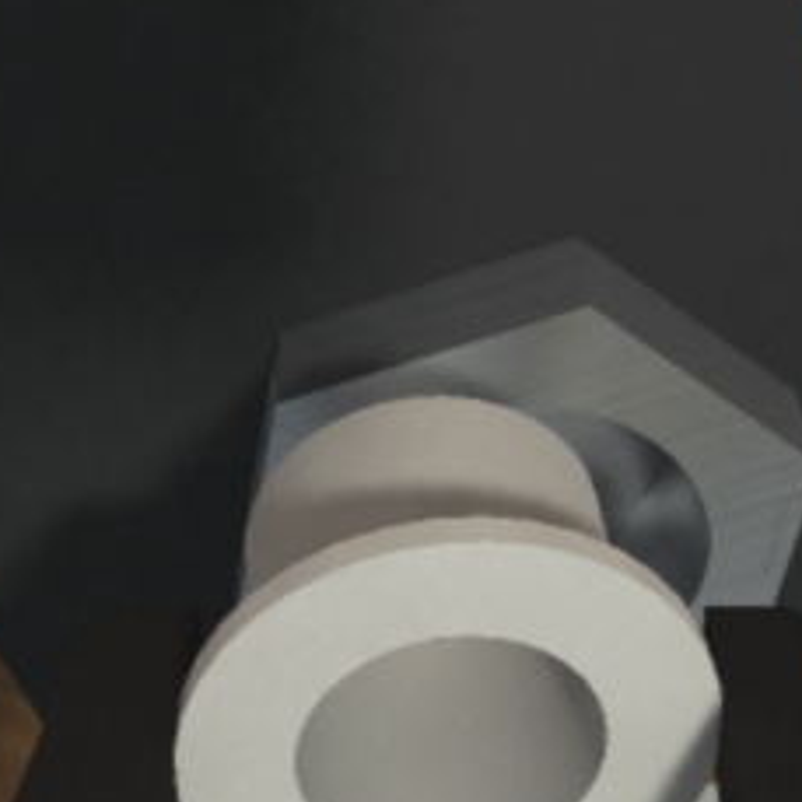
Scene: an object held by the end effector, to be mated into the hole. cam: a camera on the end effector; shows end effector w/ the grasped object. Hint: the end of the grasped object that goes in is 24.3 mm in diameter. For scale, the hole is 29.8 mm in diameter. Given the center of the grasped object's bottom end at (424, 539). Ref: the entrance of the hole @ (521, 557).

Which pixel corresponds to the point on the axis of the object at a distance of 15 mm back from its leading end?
(446, 712)
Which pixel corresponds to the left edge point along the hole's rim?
(332, 573)
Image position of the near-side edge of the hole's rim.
(511, 407)
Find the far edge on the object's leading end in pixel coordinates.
(437, 668)
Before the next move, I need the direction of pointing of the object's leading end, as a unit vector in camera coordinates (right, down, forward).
[-0.11, -0.43, 0.90]
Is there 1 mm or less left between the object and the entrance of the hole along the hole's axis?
No
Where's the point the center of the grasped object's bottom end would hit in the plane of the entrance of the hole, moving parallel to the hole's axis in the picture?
(418, 418)
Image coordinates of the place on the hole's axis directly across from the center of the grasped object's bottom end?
(536, 683)
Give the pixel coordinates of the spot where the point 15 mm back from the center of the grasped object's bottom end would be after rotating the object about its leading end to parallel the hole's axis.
(432, 715)
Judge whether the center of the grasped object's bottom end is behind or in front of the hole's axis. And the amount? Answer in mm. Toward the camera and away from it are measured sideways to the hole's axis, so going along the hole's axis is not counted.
In front, 14.5 mm
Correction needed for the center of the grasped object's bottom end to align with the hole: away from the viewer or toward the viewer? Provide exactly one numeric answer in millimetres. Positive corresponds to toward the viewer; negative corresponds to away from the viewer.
-14.5
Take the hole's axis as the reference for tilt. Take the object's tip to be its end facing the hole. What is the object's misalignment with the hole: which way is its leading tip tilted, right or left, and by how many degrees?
Left, 3 degrees
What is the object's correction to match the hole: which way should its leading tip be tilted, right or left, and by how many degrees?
Right, 3 degrees
